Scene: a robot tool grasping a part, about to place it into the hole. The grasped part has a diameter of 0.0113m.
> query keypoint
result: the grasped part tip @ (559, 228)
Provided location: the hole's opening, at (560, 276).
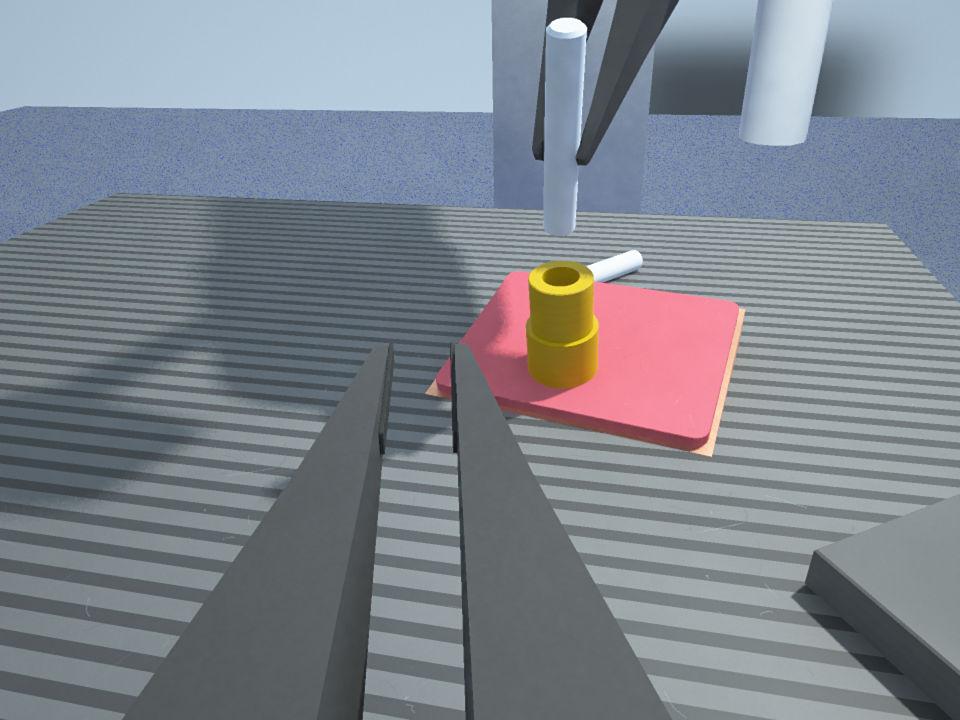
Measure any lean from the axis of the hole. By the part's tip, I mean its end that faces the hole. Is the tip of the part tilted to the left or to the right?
The tip is tilted to the left.
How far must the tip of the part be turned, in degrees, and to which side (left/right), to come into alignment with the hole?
3 degrees, right
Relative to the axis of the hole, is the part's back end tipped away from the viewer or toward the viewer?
Toward
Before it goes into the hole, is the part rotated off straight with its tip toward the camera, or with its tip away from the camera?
It's rotated with its tip away from the camera.
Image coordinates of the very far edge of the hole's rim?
(560, 266)
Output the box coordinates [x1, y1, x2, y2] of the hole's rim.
[542, 266, 579, 286]
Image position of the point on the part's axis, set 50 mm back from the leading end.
(563, 96)
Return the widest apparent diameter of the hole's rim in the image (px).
38 px
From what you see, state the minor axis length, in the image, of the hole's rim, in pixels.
20 px
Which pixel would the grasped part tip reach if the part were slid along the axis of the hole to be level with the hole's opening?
(560, 277)
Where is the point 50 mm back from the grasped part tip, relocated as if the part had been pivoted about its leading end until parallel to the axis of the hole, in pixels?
(556, 83)
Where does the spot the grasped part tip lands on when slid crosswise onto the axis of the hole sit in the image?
(559, 227)
